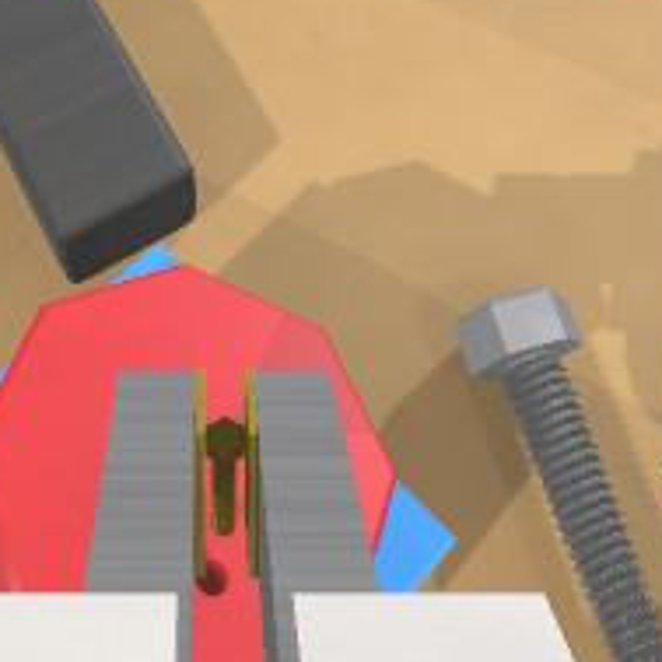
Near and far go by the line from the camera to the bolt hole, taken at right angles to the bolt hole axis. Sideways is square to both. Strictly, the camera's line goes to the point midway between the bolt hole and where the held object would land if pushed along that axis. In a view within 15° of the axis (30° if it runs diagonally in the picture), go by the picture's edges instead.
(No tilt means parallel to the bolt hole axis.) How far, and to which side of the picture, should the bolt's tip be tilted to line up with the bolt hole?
13° to the left
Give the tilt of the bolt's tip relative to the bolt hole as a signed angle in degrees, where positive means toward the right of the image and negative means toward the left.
+13°
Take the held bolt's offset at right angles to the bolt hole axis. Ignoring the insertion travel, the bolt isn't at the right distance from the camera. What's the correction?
Bring it closer to the camera.
